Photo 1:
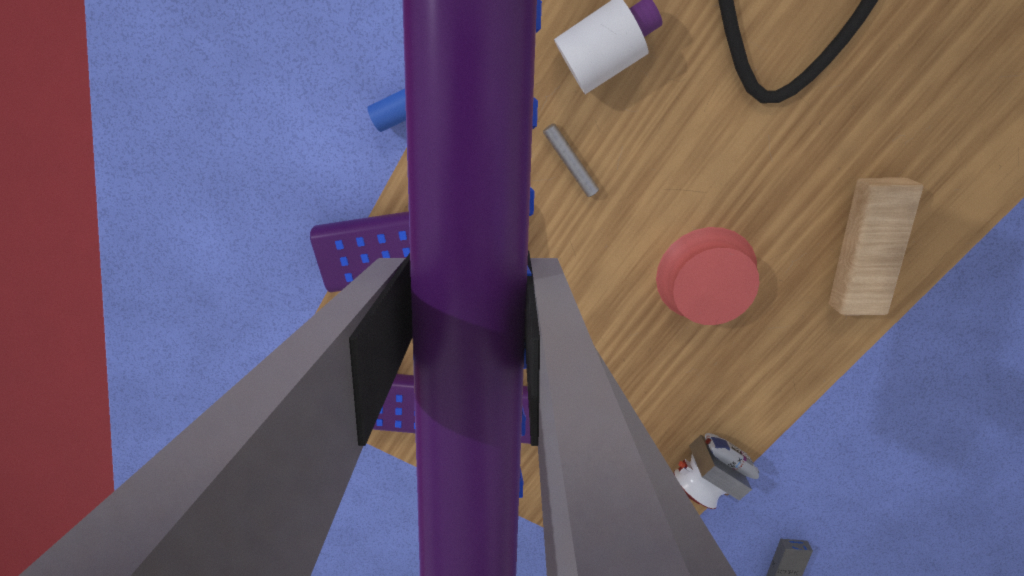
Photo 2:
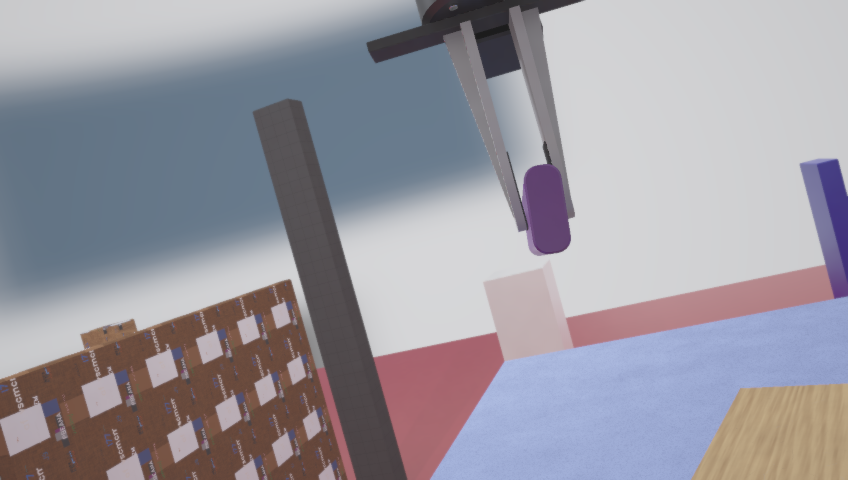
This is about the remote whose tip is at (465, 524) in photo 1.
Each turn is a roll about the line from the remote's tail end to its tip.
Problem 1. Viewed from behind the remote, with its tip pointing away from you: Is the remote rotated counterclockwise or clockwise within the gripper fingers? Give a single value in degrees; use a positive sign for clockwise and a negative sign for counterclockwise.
-6
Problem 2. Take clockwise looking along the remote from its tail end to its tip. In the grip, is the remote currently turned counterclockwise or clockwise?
counterclockwise
